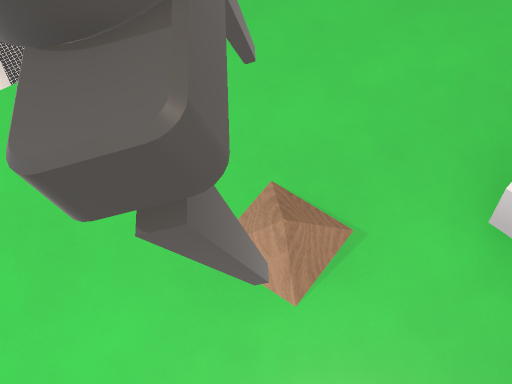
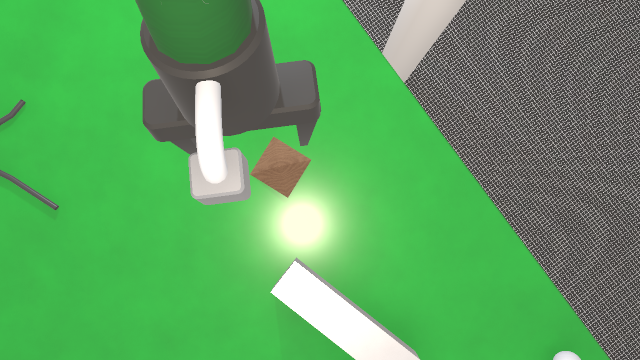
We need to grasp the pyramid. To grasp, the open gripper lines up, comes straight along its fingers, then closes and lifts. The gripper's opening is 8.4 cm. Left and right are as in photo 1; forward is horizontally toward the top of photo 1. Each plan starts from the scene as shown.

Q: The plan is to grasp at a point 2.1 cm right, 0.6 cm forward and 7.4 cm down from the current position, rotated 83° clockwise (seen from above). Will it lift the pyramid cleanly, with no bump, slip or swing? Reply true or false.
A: false

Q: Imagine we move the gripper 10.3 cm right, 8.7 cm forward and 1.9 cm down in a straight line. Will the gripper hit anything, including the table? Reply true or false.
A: false

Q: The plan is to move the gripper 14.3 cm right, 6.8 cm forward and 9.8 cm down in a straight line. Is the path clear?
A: No
